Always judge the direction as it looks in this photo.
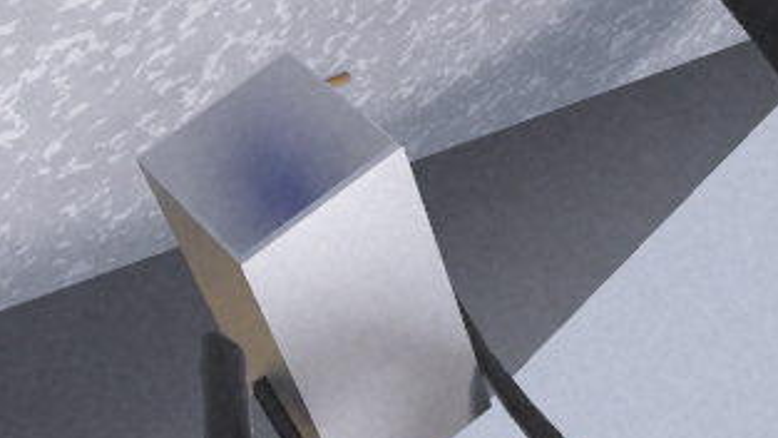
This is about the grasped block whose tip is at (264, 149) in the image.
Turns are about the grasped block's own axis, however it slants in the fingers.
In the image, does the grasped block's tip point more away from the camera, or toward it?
toward
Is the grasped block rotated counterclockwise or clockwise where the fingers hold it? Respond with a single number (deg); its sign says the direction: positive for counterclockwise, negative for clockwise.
5.4
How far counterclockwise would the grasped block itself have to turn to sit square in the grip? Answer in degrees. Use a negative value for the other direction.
-5.4
